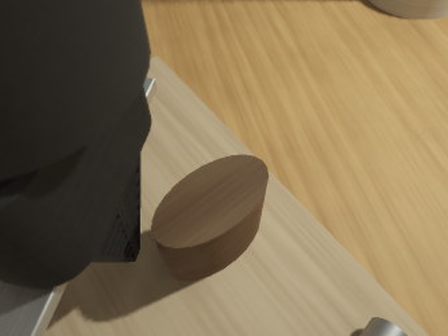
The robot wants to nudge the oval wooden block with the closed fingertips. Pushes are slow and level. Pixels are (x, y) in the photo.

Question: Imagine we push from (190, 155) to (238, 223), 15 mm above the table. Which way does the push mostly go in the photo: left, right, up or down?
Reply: down

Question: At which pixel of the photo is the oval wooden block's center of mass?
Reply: (213, 220)

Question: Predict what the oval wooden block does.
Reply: It slides, and turns clockwise by about 55° (seen from above).
